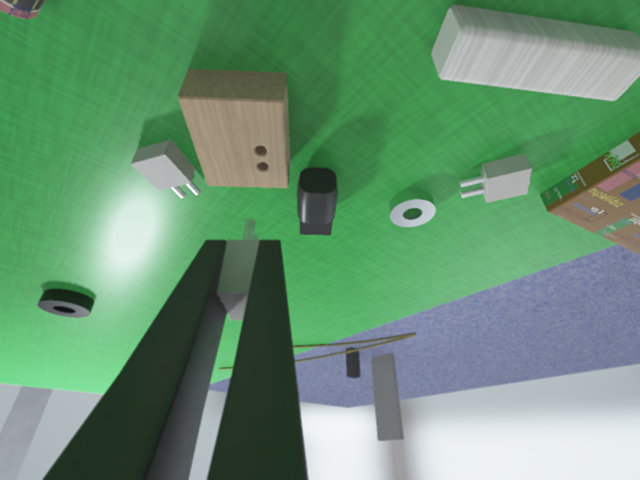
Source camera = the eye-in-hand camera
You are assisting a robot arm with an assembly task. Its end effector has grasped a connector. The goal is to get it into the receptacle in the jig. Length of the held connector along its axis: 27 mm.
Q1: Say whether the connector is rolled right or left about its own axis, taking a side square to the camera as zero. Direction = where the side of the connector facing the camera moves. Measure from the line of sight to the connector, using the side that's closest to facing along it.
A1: left
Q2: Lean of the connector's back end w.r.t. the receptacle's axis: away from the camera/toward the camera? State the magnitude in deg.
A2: toward, 3°
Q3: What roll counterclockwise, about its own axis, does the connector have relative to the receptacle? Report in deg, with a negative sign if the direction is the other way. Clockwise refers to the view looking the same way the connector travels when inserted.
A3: +3
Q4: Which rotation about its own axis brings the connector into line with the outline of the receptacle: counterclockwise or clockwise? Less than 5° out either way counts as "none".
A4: none
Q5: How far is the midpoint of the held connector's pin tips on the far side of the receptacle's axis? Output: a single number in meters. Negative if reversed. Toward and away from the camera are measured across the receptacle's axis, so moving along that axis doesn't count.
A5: 0.0000
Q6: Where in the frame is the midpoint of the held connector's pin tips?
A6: [252, 229]
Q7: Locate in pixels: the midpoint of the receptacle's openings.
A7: [261, 159]
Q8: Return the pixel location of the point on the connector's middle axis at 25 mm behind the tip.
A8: [241, 300]
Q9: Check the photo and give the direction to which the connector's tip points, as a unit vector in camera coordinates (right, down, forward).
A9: [0.00, -0.80, 0.60]
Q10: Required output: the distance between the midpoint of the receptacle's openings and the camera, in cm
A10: 13.2 cm
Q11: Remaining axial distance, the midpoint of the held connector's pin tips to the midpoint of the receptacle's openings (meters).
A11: 0.0323 m
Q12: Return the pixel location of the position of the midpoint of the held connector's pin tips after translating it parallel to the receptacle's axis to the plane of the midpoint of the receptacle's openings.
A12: [262, 159]
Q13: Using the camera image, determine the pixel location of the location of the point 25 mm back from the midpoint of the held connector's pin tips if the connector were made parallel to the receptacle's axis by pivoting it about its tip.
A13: [242, 302]
